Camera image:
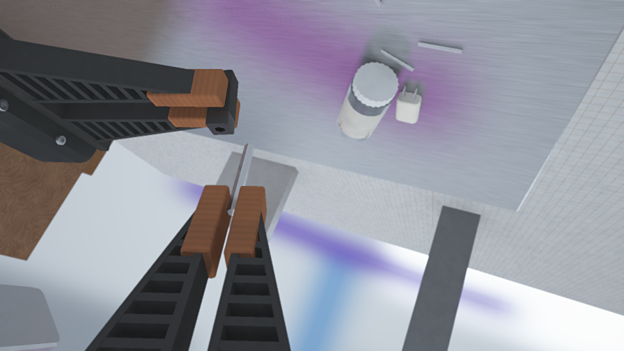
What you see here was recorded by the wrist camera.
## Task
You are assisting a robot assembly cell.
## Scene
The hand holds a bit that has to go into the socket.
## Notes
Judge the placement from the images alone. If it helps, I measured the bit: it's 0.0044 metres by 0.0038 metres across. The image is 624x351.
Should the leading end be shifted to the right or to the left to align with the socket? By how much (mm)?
13.1 mm left
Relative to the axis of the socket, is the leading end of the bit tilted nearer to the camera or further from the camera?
further
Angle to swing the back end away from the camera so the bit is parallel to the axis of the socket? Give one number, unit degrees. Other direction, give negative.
31
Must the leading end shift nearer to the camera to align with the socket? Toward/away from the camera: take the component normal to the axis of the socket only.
yes
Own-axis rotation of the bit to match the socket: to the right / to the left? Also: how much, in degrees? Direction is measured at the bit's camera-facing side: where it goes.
Unclear from this view: somewhere between 23° left and 23° right. I'd look again from closer, or from another side.
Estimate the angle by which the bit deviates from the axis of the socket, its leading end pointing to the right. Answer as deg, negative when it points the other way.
7
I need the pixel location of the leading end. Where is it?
(249, 146)
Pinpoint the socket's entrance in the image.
(220, 129)
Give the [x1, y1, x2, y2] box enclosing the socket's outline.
[214, 127, 225, 132]
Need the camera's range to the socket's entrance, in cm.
16.7 cm
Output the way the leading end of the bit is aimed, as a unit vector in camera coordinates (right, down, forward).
[0.02, -0.63, 0.78]
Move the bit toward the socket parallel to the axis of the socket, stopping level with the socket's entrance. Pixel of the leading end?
(250, 135)
